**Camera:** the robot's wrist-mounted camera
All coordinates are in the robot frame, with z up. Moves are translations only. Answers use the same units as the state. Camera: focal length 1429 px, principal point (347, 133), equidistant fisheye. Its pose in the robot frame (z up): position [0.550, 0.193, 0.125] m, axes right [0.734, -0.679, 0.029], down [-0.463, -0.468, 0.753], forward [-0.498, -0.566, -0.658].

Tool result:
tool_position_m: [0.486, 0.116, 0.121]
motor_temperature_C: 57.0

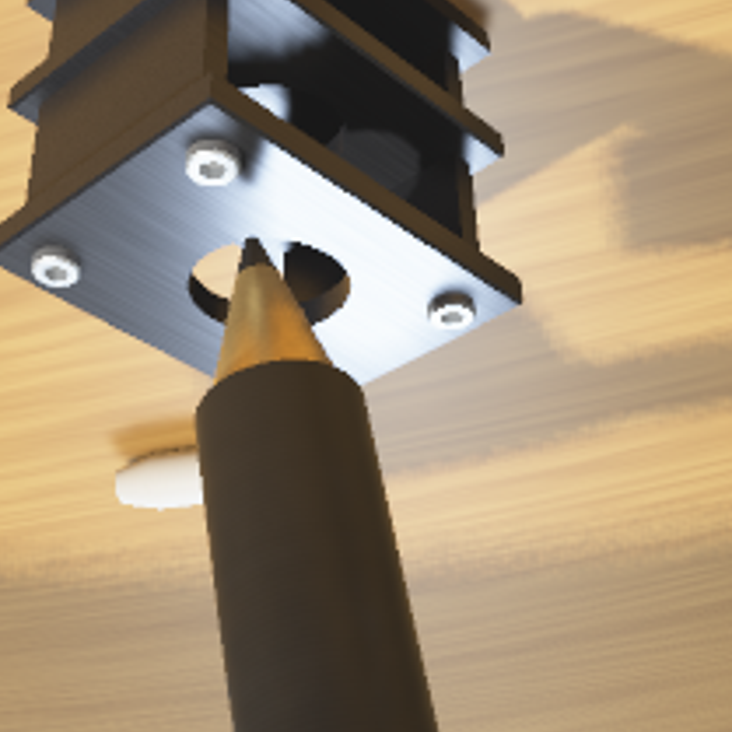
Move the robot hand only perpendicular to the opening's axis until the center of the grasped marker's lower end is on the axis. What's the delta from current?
[-0.008, -0.010, 0.000]
